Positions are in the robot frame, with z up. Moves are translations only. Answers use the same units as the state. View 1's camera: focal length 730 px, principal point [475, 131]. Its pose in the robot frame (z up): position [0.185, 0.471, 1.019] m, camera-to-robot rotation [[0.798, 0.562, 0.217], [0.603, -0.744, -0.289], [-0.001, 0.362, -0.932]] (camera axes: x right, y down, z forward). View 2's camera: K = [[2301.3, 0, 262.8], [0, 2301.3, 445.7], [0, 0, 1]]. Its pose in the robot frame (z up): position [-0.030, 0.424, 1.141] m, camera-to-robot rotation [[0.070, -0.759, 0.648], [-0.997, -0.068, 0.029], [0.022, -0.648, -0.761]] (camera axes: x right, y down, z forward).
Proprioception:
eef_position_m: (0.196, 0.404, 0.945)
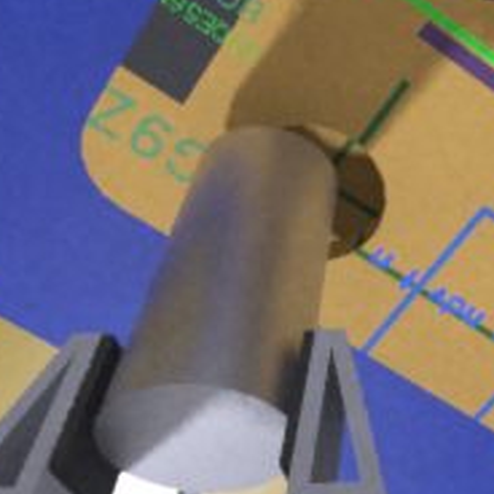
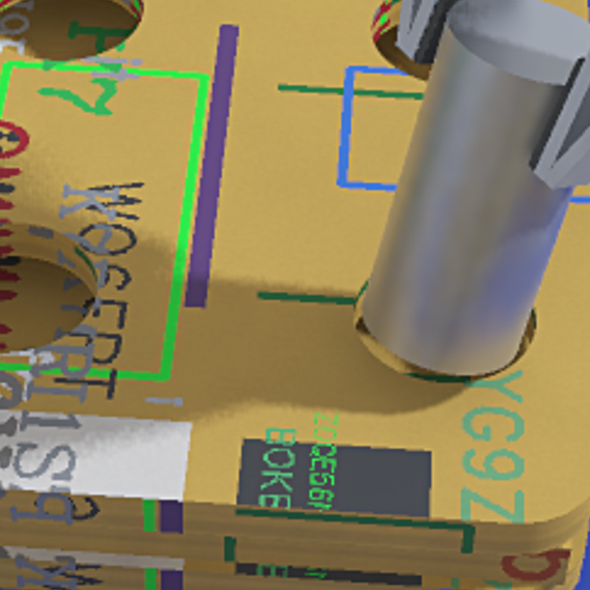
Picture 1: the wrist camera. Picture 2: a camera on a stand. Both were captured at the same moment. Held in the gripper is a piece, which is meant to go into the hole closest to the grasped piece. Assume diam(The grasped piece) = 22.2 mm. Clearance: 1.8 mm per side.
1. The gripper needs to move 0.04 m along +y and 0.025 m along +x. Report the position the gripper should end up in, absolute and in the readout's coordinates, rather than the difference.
(0.221, 0.444, 0.945)

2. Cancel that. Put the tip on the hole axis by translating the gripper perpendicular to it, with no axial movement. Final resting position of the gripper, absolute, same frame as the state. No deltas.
(0.203, 0.403, 0.945)
